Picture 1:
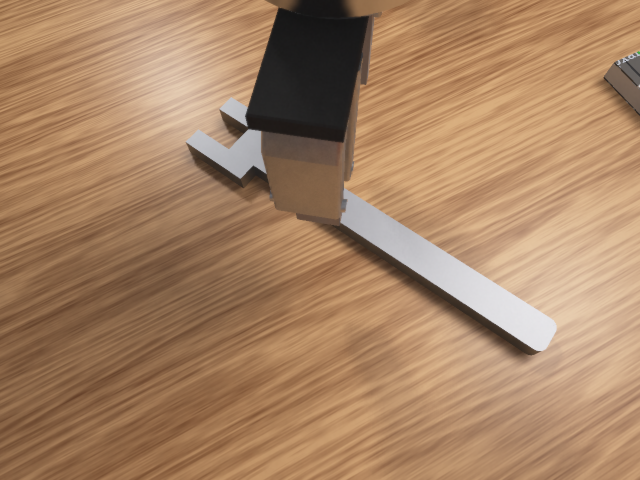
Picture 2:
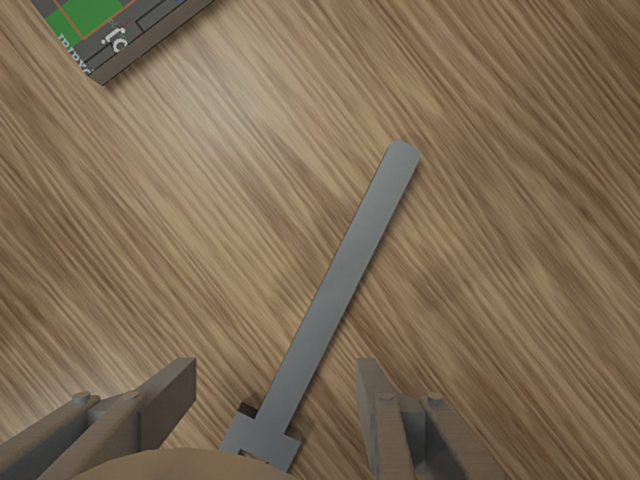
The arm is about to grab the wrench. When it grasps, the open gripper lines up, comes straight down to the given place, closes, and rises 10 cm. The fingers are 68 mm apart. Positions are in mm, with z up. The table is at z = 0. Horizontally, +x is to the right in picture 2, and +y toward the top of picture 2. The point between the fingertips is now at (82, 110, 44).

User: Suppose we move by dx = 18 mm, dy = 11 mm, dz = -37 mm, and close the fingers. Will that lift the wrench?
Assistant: Yes.

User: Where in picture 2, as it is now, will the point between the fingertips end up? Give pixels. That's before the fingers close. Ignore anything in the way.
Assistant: (319, 329)

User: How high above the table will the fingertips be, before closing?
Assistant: 7 mm
